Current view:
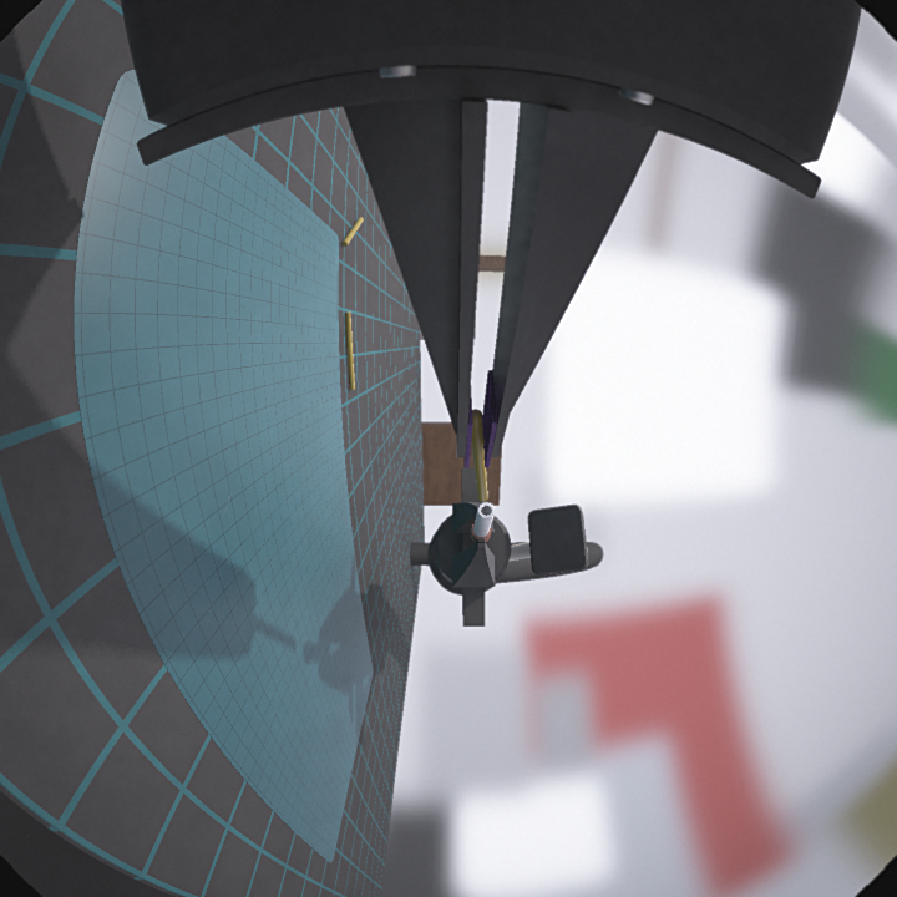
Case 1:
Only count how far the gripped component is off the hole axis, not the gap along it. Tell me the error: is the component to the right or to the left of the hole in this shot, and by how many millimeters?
To the left, 2.9 millimeters
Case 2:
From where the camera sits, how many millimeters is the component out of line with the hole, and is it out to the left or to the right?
2.9 mm, to the left
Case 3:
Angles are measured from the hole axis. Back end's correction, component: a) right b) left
a
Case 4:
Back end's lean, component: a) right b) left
b
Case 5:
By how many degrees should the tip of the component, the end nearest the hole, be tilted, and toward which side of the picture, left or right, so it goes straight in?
8° to the left
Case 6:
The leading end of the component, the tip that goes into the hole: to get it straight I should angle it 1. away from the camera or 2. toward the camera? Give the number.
1
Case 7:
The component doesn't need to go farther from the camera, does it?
No, it doesn't.
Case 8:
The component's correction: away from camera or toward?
Toward the camera.
